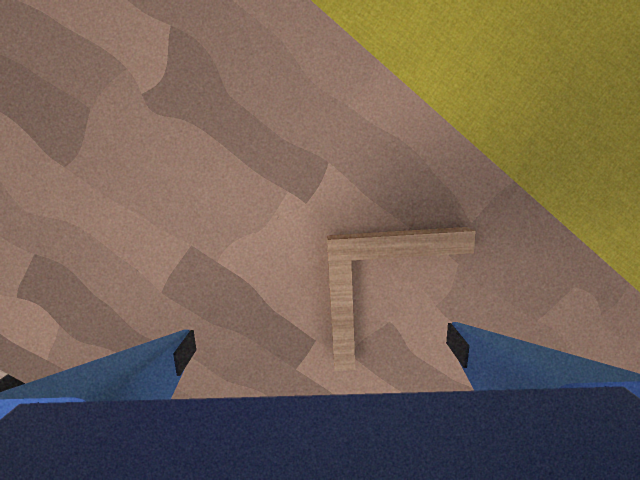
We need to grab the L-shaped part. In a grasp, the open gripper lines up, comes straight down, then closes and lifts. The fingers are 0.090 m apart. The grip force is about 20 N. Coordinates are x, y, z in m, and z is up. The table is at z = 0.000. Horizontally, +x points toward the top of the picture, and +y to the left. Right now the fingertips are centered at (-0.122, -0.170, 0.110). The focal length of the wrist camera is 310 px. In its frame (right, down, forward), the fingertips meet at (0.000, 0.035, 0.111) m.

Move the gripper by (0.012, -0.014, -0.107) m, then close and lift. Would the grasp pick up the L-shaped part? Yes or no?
No
